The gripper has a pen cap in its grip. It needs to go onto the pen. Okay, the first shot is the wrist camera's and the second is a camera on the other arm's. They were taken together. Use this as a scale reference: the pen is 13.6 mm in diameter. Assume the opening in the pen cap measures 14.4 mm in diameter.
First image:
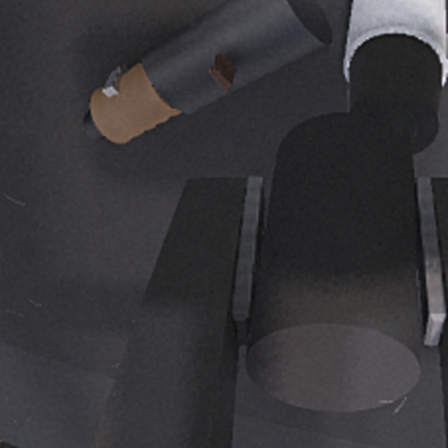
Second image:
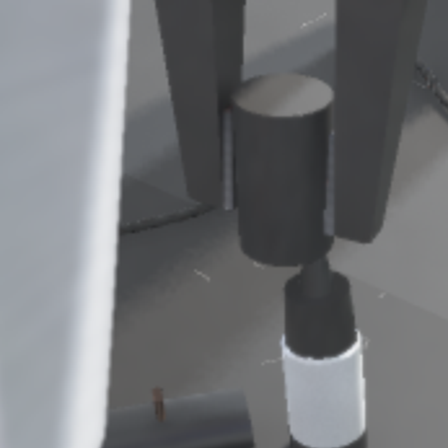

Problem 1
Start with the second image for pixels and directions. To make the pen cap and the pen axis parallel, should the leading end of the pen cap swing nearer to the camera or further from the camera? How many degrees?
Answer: Further, 1 degree

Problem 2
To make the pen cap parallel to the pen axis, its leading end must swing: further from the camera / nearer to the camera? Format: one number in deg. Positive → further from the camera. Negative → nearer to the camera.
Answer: 1

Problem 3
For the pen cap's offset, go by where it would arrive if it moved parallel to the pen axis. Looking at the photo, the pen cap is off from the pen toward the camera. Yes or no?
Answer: No

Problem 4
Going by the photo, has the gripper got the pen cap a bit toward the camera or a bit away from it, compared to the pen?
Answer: A bit away from the camera, 2.9 mm.

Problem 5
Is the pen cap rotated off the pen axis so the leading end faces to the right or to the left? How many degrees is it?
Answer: Left, 3 degrees

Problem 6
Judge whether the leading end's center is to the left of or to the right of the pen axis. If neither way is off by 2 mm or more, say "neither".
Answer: Left

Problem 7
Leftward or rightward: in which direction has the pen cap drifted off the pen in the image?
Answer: Leftward
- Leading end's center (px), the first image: (344, 164)
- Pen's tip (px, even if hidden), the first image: (390, 166)
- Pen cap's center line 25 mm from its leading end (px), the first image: (334, 333)
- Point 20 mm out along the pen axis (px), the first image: (381, 299)
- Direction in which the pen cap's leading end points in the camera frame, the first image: [0.05, -0.70, 0.72]
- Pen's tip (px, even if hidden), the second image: (314, 251)
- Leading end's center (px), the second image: (286, 242)
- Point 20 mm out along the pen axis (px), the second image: (306, 154)
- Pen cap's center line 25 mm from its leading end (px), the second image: (283, 118)
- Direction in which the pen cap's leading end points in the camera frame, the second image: [-0.04, 0.82, 0.57]
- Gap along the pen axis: 0.6 mm
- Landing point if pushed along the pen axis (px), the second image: (286, 245)
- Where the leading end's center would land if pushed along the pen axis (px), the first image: (345, 161)

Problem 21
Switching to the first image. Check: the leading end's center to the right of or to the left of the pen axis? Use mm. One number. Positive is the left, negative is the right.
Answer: 5.7

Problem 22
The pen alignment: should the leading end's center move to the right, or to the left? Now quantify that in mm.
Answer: Right, 5.7 mm

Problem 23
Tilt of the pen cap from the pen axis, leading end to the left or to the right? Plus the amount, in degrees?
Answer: Left, 3 degrees
